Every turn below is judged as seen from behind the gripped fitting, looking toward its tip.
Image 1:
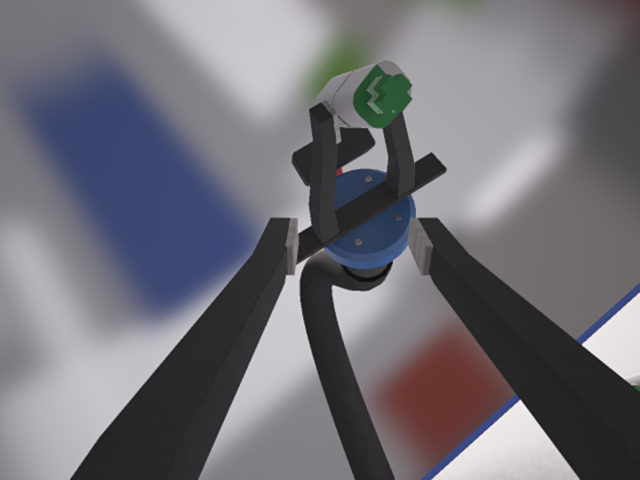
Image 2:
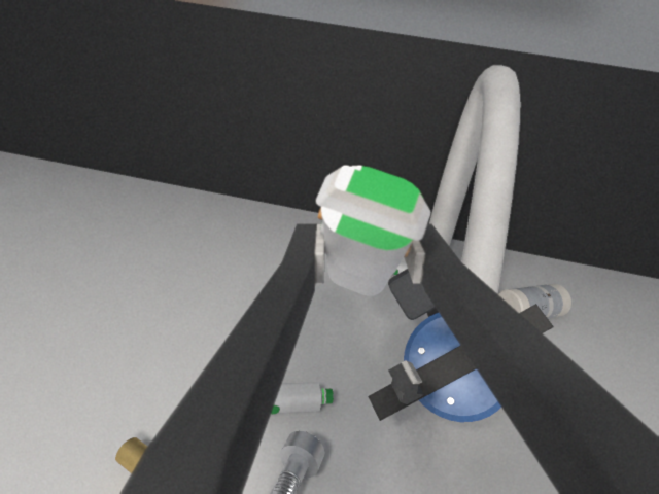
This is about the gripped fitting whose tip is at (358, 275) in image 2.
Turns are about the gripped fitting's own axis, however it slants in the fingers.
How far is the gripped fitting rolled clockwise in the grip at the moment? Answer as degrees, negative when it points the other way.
22
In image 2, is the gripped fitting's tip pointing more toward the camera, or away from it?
Away
